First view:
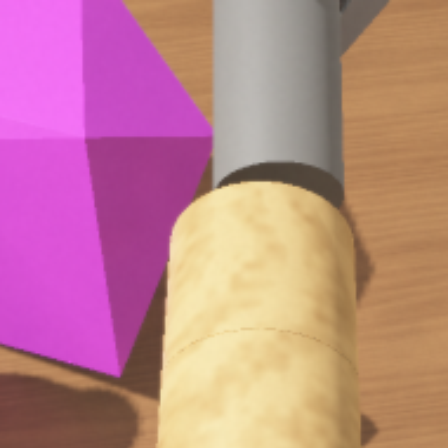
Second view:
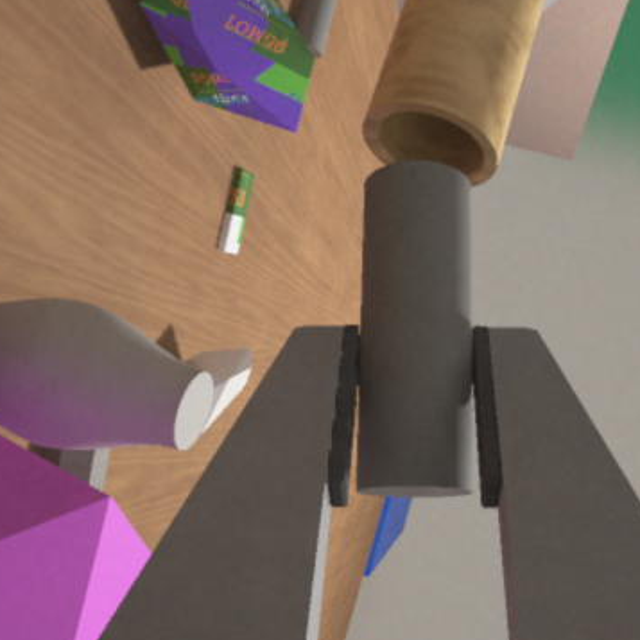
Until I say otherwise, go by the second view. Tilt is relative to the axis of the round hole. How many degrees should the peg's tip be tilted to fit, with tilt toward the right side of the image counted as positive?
15°
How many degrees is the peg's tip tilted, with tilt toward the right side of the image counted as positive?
-15°
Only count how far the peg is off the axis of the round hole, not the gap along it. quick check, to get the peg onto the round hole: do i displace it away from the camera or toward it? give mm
away from the camera, 1.9 mm
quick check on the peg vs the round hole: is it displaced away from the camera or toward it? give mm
toward the camera, 1.9 mm
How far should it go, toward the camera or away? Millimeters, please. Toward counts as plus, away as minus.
-1.9 mm
